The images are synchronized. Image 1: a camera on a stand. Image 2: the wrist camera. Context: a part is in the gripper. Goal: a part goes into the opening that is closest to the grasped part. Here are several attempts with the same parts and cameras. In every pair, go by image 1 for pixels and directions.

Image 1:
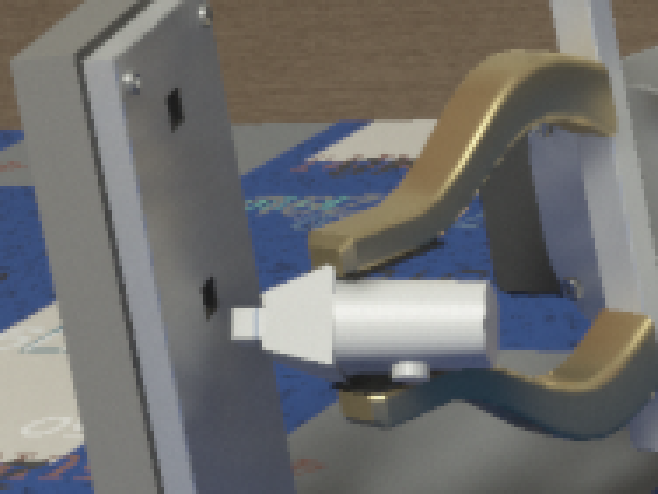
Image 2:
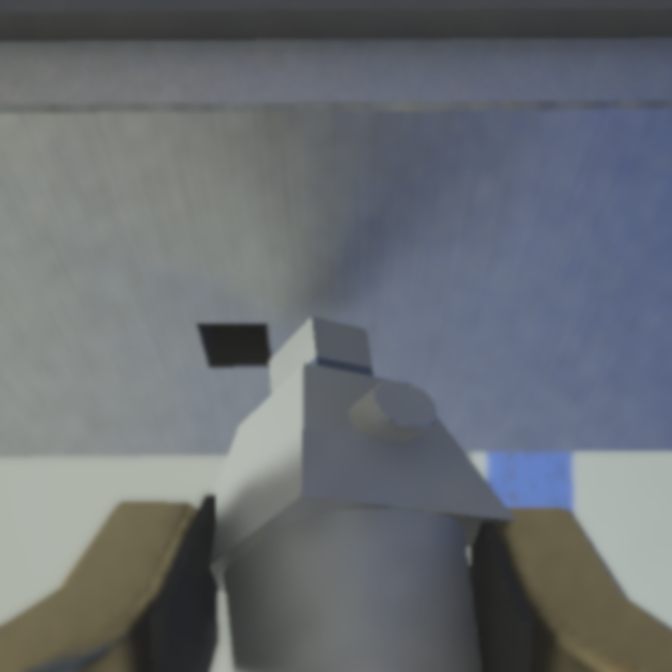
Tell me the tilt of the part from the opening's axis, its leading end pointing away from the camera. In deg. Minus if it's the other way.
-4
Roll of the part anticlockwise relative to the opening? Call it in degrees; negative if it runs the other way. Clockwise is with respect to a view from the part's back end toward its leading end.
-31
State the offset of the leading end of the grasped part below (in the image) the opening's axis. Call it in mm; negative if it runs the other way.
6.0
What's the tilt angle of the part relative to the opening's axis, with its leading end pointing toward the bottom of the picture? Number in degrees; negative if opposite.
-5
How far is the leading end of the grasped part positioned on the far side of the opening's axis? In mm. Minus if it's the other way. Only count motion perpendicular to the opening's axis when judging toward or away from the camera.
6.7

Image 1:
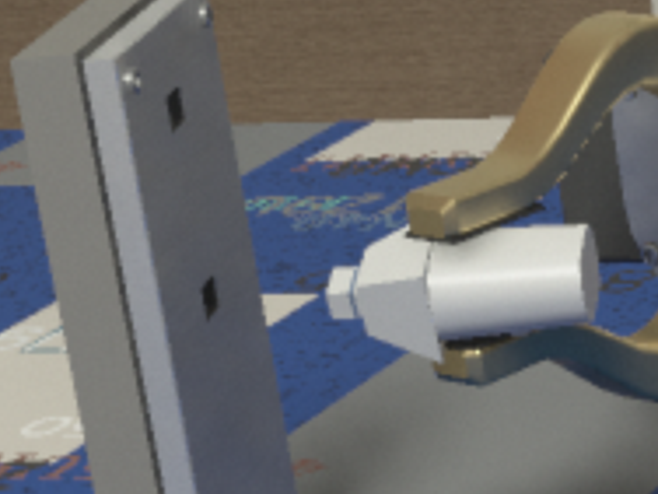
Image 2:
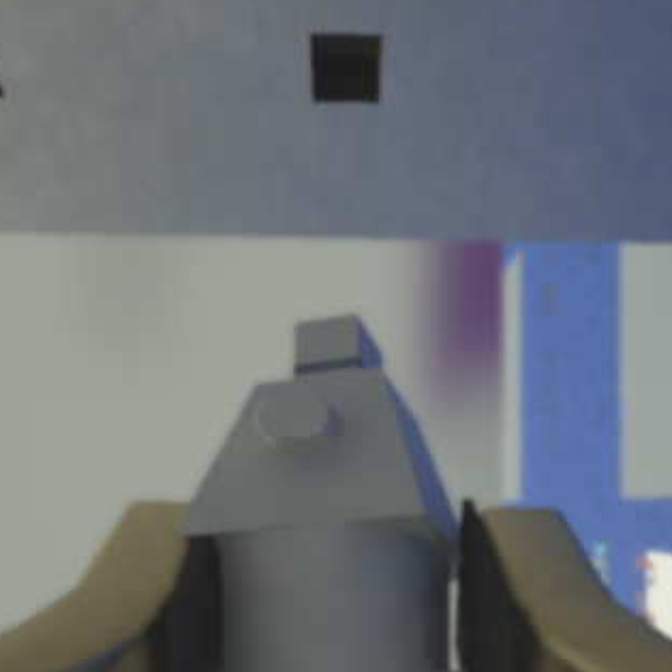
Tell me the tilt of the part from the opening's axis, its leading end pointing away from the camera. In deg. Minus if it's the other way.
0
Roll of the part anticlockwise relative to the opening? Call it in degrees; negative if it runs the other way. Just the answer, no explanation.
18
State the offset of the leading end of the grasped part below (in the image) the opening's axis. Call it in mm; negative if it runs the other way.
1.5
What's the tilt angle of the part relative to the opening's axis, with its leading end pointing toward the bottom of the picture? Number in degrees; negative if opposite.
-1
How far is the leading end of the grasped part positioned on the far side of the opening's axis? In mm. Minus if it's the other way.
-5.5
